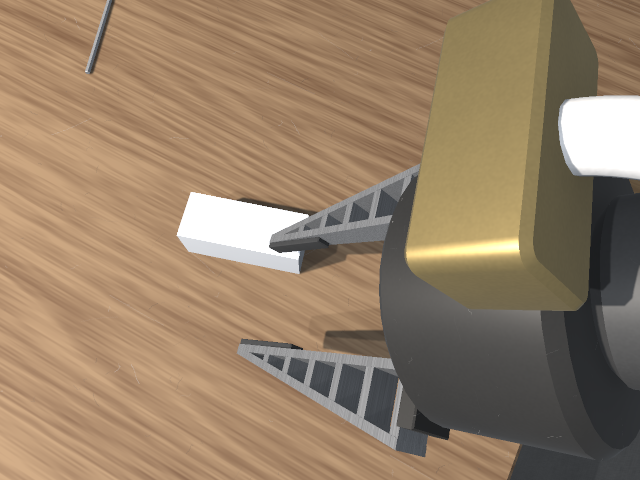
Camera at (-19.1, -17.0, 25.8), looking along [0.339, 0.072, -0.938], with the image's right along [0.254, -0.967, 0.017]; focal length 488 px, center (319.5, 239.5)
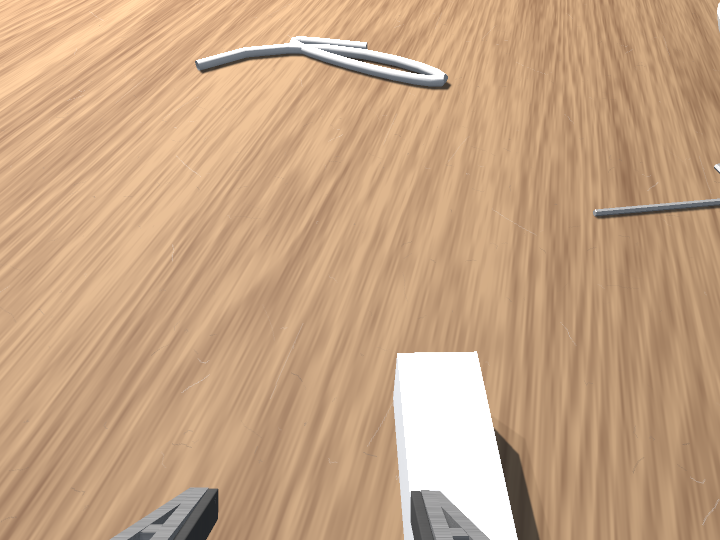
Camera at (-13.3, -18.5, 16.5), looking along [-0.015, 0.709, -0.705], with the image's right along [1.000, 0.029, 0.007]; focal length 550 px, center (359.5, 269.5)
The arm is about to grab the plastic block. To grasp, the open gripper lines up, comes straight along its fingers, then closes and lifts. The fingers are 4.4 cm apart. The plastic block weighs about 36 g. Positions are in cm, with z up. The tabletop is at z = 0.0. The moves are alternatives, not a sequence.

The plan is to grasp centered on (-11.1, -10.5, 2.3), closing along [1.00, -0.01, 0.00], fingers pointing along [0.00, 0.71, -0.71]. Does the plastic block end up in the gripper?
Yes.

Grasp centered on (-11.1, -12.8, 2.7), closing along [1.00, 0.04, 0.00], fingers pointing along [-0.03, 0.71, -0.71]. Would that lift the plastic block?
Yes.

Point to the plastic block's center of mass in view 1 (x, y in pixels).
(246, 233)

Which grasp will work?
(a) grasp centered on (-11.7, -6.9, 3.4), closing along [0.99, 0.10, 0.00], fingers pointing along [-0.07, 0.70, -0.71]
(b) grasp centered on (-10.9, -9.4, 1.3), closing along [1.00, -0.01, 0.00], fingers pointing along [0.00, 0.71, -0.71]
(b)

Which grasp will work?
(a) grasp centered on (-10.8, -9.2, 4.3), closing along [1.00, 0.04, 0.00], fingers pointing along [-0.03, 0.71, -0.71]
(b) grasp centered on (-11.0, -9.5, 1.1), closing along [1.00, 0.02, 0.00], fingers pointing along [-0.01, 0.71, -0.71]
(b)
